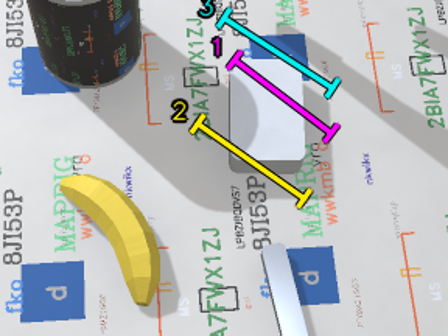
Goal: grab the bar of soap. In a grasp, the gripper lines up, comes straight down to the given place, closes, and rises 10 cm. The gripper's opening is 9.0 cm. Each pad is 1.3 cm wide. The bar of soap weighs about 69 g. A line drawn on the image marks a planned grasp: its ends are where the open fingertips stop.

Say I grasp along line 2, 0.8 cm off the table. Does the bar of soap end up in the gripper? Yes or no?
No
